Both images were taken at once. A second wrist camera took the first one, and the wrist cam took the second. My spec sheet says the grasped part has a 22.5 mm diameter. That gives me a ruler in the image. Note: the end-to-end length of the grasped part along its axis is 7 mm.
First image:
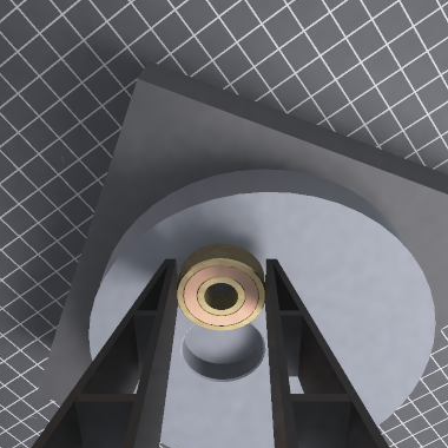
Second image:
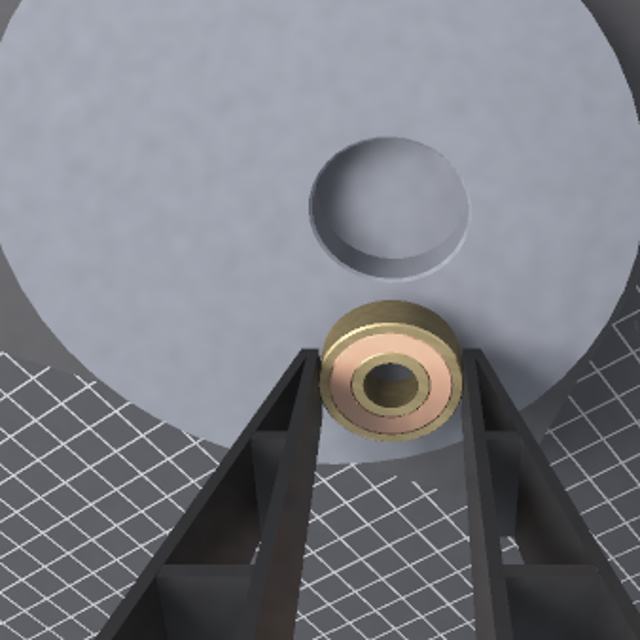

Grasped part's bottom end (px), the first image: (221,280)
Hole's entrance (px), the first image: (223,349)
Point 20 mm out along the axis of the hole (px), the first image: (223,406)
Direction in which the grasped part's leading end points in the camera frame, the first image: [0.00, -0.43, 0.90]
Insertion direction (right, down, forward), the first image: [-0.03, -0.41, 0.91]
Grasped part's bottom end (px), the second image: (391,360)
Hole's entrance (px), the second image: (390,213)
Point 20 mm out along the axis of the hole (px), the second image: (381,282)
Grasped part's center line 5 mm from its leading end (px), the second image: (391,378)
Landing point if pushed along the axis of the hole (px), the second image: (392,352)
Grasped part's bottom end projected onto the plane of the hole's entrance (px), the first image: (221,275)
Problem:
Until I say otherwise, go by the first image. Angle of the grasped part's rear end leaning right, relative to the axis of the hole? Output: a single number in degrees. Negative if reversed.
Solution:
-2
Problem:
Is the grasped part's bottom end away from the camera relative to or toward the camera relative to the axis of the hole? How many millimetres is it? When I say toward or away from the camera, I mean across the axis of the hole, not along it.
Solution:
Toward, 25 mm
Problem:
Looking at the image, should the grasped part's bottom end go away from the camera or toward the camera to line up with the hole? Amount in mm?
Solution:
Away, 25 mm
